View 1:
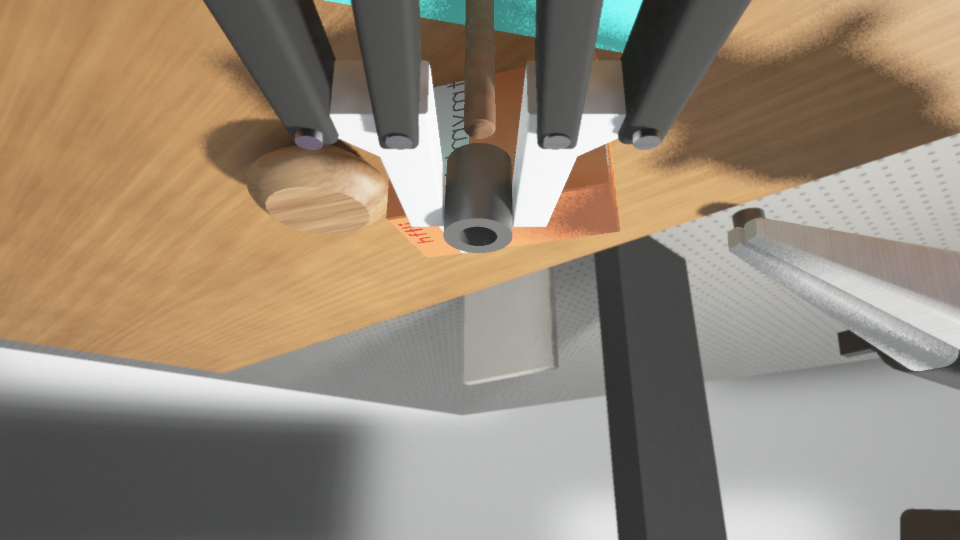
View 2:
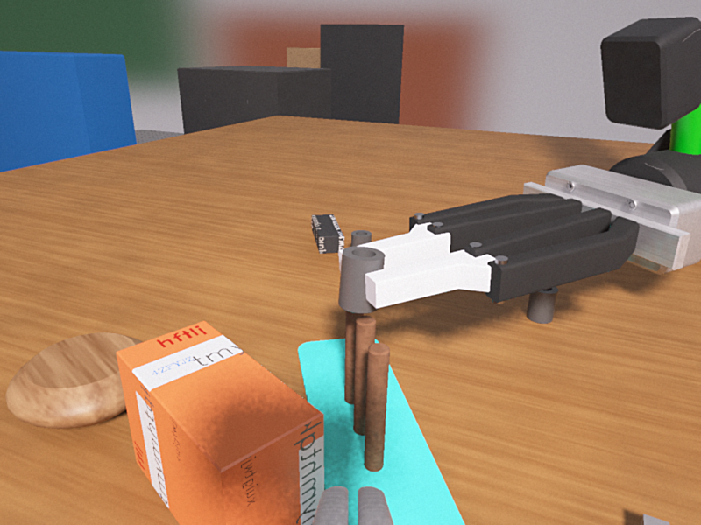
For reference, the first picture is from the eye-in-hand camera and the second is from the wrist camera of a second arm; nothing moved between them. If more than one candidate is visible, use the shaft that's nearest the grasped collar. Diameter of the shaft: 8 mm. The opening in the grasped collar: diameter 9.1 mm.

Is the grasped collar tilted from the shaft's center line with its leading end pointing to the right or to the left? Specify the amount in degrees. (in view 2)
Left, 3°

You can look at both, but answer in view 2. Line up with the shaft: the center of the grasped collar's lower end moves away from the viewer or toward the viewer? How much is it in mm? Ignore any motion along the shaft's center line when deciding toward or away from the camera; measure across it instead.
Away, 1 mm

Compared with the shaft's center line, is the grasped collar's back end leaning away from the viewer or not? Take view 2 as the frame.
Yes

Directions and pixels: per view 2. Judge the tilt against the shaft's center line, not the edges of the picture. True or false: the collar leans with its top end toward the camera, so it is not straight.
False

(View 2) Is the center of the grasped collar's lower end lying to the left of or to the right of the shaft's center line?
Left

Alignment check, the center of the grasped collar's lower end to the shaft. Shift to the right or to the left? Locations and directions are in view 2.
Right

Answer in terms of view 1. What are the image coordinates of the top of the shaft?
(479, 131)

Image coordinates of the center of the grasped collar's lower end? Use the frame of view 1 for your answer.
(479, 163)

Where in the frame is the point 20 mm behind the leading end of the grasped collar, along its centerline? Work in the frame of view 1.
(478, 231)

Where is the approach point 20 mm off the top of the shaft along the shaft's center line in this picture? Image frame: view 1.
(479, 201)

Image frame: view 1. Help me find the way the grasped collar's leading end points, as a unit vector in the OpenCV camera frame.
[0.02, -0.89, 0.45]

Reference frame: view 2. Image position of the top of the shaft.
(366, 319)

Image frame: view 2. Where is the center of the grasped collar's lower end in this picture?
(359, 304)

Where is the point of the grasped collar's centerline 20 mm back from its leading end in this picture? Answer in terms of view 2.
(363, 256)

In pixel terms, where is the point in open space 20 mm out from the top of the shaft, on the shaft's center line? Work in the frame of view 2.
(367, 273)

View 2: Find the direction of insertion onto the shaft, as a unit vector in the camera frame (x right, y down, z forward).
[-0.02, 0.92, 0.38]

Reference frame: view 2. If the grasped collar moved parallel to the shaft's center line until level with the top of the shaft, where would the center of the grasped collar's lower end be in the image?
(358, 320)

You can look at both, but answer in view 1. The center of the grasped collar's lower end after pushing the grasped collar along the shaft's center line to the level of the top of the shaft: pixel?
(479, 138)

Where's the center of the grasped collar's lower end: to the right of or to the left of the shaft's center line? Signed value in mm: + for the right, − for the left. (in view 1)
0
